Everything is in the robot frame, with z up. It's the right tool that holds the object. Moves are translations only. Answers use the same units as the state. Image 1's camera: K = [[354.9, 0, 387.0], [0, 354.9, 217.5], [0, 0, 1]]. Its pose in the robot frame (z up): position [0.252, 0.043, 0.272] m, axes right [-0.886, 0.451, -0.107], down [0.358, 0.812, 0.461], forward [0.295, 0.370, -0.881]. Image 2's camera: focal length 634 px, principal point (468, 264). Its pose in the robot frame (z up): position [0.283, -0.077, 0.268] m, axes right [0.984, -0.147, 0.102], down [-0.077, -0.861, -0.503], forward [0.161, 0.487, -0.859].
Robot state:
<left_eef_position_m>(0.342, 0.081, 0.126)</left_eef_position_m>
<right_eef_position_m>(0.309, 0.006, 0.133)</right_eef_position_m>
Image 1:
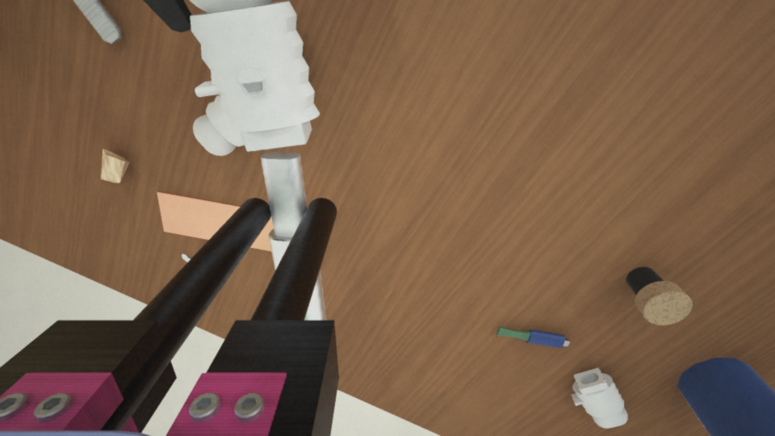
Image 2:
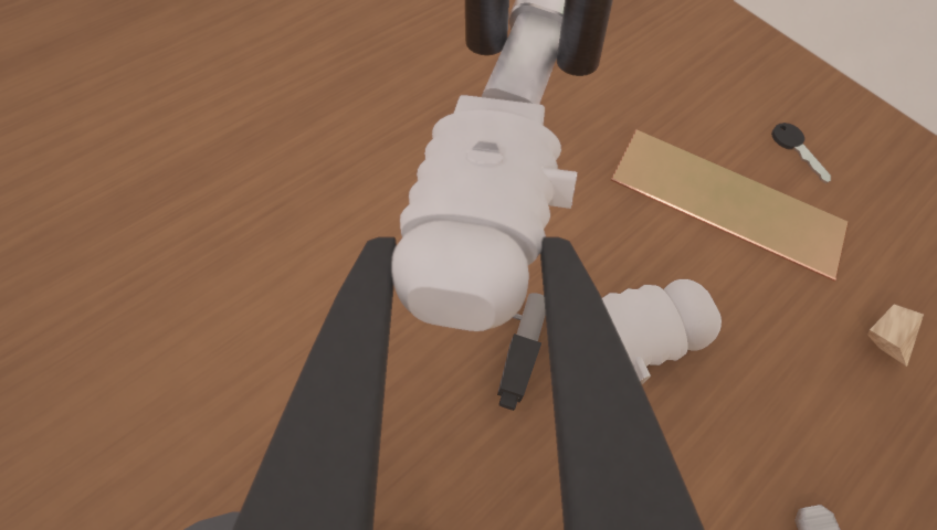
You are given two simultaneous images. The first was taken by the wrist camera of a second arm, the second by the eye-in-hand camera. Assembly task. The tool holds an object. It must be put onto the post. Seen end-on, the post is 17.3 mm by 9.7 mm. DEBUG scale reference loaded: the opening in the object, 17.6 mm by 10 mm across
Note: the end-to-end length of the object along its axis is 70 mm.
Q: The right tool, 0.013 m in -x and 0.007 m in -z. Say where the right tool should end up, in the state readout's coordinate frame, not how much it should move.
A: (0.296, 0.006, 0.126)
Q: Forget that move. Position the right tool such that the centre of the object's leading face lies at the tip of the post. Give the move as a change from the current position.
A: (0.003, 0.005, 0.002)
